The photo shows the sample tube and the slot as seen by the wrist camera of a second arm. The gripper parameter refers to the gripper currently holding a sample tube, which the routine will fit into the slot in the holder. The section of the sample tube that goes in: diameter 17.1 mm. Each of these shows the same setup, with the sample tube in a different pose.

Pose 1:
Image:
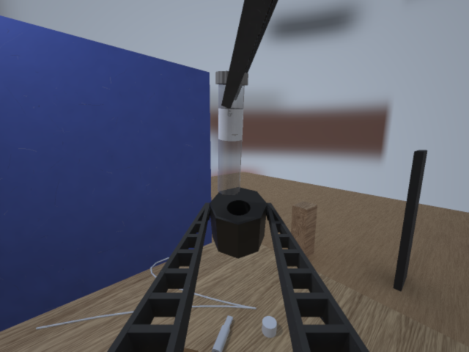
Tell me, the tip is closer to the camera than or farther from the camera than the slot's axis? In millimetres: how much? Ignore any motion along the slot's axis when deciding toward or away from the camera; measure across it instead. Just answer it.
Farther, 3 mm
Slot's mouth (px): (238, 207)
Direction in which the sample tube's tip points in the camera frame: [-0.04, 0.94, 0.34]

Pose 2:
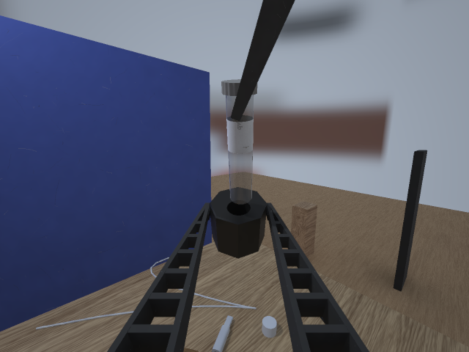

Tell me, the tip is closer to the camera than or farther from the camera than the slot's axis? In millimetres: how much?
0 mm
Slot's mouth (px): (238, 207)
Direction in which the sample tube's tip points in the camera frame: [0.02, 0.87, 0.48]

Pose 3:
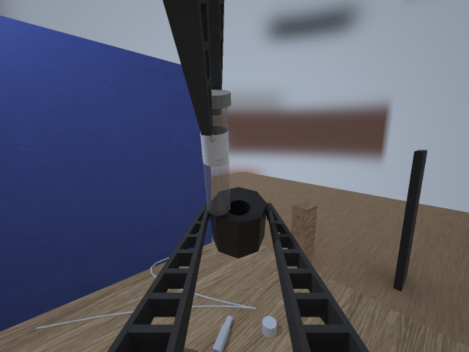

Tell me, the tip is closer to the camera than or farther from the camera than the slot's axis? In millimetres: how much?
Closer, 6 mm
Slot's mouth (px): (238, 207)
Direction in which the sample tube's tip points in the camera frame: [0.00, 0.87, 0.50]

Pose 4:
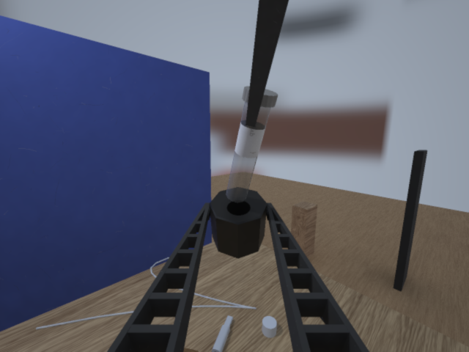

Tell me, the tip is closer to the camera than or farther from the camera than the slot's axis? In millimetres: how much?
Farther, 8 mm
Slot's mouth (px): (238, 207)
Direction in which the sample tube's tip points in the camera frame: [-0.19, 0.83, 0.53]

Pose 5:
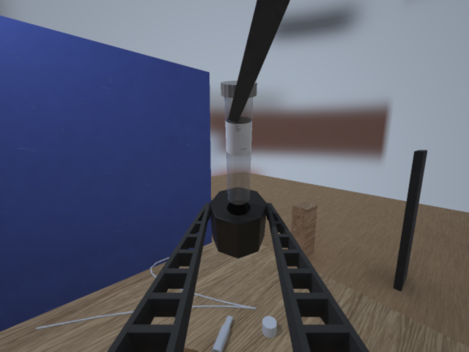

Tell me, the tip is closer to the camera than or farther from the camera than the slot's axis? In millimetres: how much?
0 mm
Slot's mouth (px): (238, 207)
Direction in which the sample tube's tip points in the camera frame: [0.00, 0.87, 0.50]

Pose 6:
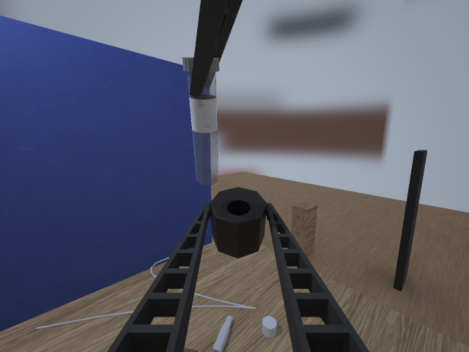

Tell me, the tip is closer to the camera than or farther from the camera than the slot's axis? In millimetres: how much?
Farther, 10 mm
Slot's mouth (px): (238, 207)
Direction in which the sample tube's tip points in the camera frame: [-0.03, 0.86, 0.50]

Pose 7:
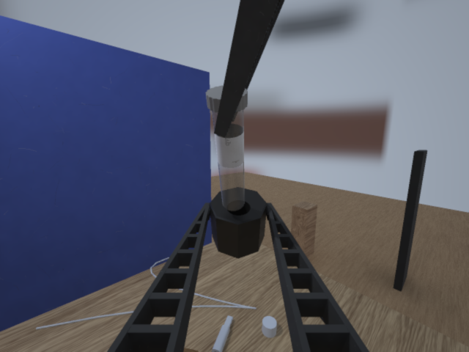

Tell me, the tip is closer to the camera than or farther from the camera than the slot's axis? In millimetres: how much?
Closer, 4 mm
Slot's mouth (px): (238, 207)
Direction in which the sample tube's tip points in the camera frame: [0.03, 0.76, 0.64]
